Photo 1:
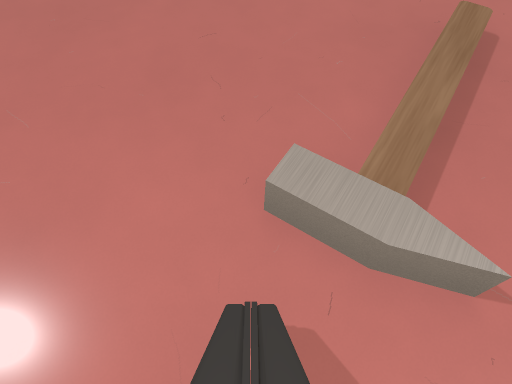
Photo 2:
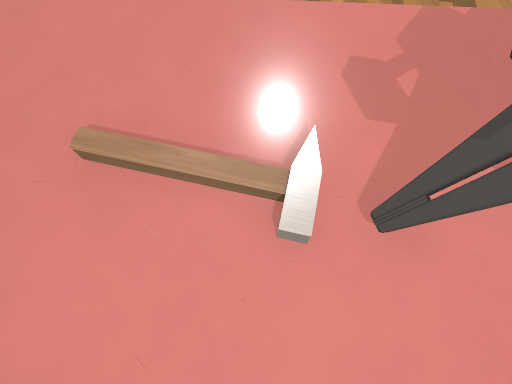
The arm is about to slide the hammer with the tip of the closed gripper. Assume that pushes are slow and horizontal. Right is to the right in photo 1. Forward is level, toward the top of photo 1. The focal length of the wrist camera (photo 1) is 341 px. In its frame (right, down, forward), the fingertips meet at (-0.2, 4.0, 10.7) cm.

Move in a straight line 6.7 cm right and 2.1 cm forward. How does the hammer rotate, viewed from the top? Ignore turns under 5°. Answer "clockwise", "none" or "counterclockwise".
counterclockwise

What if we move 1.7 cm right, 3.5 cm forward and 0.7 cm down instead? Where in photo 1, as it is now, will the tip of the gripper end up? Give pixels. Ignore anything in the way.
(295, 229)
